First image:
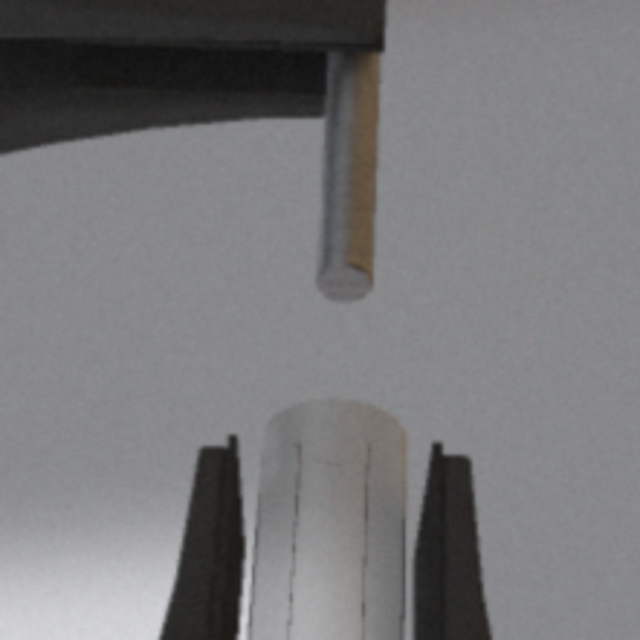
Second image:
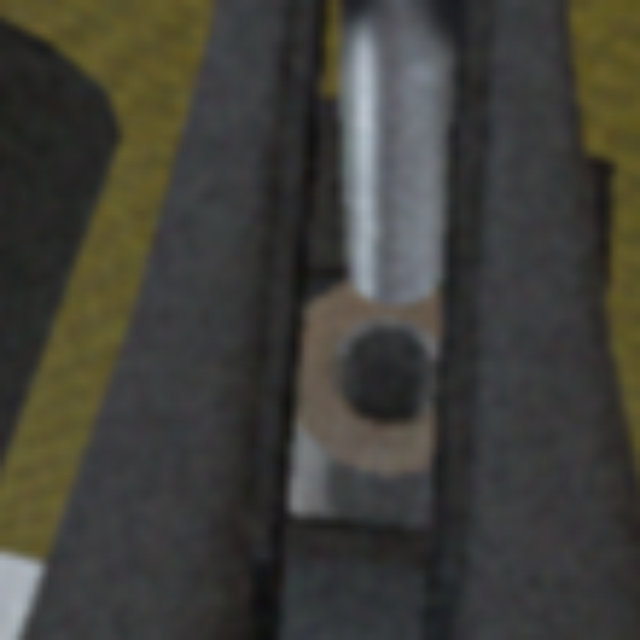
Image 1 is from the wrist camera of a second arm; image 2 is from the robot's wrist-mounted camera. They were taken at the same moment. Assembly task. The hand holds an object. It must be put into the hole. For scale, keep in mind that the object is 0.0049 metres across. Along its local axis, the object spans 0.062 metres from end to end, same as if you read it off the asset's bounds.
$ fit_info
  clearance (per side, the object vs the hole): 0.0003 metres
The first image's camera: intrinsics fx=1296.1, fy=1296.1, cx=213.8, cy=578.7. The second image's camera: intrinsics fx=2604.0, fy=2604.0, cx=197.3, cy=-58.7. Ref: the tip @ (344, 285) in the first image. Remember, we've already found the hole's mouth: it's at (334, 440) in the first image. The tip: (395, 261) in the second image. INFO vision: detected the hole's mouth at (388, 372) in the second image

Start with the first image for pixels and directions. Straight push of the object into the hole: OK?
Yes. It's lined up and straight, so guide it straight in.
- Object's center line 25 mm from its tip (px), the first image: (353, 82)
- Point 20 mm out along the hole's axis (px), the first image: (343, 246)
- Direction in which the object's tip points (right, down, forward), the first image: [-0.08, 0.87, -0.48]
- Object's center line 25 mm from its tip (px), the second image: (397, 33)
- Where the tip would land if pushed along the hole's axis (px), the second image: (386, 368)
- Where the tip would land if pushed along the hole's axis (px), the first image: (337, 441)
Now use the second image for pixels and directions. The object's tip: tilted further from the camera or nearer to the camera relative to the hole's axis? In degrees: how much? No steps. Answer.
0 degrees
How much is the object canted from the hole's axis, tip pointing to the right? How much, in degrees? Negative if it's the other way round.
+2
